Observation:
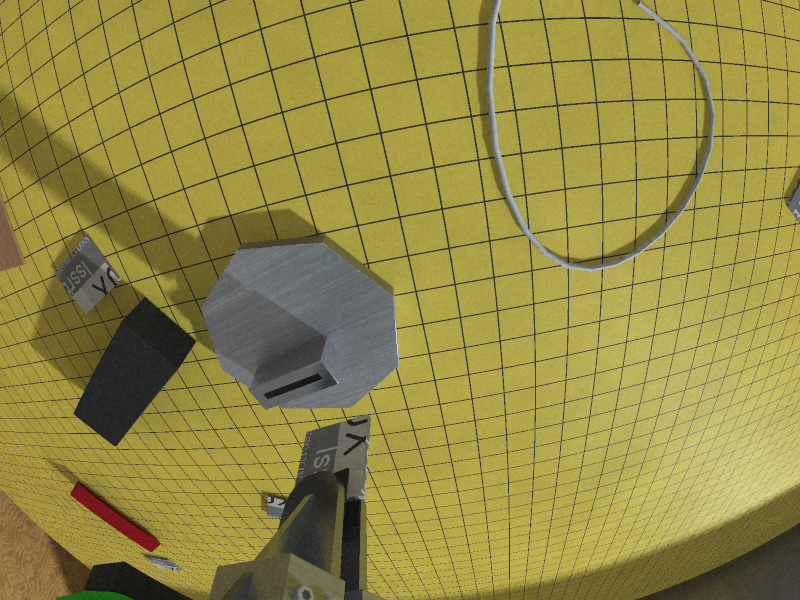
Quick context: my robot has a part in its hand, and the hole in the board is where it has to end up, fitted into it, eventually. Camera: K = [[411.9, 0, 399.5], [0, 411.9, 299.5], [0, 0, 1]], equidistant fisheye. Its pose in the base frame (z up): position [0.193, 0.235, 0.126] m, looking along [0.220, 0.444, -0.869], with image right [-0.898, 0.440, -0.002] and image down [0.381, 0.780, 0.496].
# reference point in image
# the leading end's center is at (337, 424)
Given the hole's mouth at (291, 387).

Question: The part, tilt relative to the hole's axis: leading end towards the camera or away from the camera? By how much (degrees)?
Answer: 0.0°

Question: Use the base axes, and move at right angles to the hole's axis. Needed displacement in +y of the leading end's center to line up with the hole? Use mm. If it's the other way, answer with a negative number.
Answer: -13.7
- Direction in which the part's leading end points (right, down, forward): [0.00, -0.50, 0.87]

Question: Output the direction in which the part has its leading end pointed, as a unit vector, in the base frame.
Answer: [0.00, 0.00, -1.00]

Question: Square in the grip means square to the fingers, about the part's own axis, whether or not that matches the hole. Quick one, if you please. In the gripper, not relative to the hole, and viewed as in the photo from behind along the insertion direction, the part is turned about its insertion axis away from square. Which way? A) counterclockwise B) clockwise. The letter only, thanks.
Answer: B
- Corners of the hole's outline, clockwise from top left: (262, 394), (318, 373), (322, 379), (267, 399)

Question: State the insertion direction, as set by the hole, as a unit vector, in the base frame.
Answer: [0.00, 0.00, -1.00]

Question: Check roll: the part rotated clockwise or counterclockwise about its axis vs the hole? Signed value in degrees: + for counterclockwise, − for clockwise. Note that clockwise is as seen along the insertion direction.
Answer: -1.8

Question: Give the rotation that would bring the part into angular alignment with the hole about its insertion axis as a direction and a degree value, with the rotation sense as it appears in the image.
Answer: anticlockwise 1.8 deg
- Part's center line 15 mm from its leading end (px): (332, 459)
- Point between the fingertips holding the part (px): (328, 483)

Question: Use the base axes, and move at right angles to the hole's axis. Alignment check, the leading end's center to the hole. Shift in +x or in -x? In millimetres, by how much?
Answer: 12.6 mm +x
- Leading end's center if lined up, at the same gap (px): (284, 408)

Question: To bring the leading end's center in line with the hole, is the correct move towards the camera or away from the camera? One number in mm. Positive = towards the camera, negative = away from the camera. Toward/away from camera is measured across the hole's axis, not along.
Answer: 1.5

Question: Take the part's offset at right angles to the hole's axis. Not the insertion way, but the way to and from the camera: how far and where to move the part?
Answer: 1.5 mm closer to the camera

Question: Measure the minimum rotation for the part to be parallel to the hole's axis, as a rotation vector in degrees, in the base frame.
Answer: [0, 0, 0]
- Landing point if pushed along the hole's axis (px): (341, 403)
